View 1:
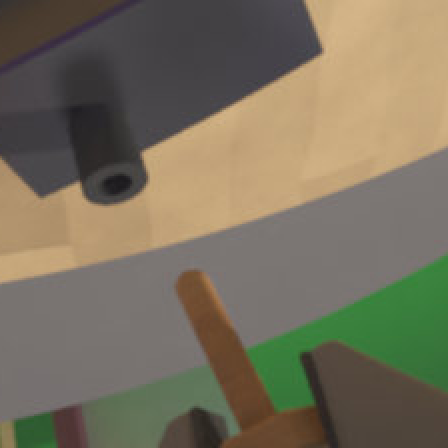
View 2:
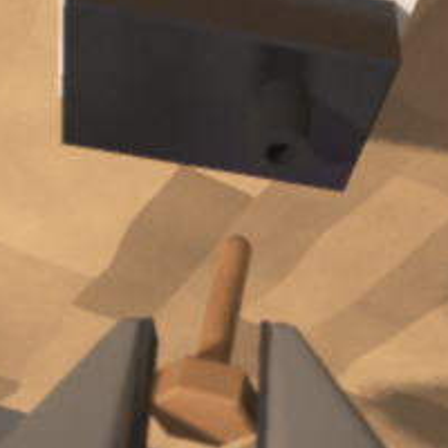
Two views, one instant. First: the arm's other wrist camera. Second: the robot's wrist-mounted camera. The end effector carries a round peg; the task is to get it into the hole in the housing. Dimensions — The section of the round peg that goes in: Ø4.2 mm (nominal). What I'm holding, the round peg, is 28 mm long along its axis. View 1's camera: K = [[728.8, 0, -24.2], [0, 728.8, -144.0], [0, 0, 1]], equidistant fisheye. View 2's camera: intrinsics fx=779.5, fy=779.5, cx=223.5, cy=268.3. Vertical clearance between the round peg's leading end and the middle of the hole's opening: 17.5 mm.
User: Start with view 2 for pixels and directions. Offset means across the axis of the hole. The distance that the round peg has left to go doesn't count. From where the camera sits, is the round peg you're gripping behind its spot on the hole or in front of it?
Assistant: In front
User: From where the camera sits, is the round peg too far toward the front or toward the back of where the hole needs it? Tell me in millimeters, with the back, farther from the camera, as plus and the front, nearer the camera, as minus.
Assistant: -1 mm
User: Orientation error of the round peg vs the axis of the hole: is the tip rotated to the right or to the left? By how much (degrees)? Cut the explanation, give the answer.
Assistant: 6 deg right
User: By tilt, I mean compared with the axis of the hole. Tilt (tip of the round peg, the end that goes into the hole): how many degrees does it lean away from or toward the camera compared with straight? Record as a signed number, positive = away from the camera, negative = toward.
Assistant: 2°
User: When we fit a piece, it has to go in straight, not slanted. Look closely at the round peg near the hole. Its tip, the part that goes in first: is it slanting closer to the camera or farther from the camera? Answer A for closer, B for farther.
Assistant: B
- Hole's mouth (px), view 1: (115, 185)
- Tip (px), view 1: (186, 273)
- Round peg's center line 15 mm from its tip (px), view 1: (235, 374)
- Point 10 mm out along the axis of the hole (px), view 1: (131, 243)
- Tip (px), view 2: (238, 239)
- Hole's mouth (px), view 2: (280, 154)
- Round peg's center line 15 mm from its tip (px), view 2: (219, 328)
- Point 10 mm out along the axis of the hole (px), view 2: (279, 204)
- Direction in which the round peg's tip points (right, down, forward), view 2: [0.17, -0.76, 0.63]
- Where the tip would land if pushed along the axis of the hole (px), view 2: (244, 149)
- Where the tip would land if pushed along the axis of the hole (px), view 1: (151, 167)
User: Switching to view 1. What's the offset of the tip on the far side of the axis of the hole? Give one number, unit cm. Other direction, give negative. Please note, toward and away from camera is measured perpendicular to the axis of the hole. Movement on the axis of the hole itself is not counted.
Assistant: -0.1
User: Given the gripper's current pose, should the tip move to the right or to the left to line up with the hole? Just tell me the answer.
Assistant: Left
